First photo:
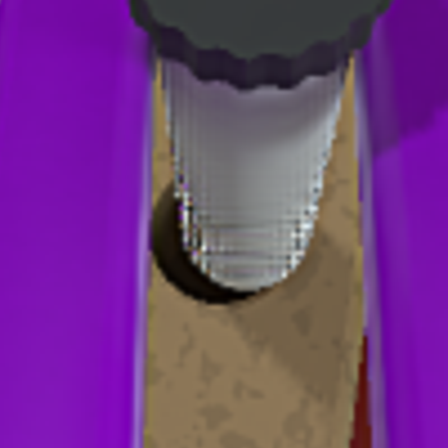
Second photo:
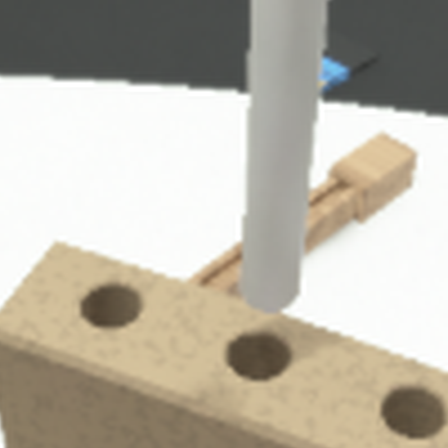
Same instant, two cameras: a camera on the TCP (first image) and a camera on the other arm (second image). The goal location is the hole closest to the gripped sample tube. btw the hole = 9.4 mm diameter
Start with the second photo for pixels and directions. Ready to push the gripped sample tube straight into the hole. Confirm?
No. Shift the gripped sample tube 1.0 mm to the left and 1.7 mm nearer to the camera. Then slide it straight in.
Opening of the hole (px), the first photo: [218, 232]
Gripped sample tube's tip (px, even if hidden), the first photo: [246, 224]
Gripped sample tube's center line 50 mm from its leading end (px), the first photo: [251, 105]
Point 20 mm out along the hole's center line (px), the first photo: [217, 195]
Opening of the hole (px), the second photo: [257, 354]
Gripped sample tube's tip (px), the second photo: [269, 294]
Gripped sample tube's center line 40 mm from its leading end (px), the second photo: [287, 44]
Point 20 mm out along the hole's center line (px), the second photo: [264, 251]
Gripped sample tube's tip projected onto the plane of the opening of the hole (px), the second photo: [265, 346]
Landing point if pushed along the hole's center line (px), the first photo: [246, 242]
